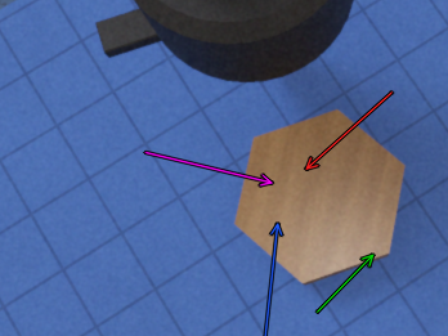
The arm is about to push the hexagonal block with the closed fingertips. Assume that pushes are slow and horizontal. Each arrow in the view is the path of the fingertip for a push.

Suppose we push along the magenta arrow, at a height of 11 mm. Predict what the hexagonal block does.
It slides along with almost no turn.
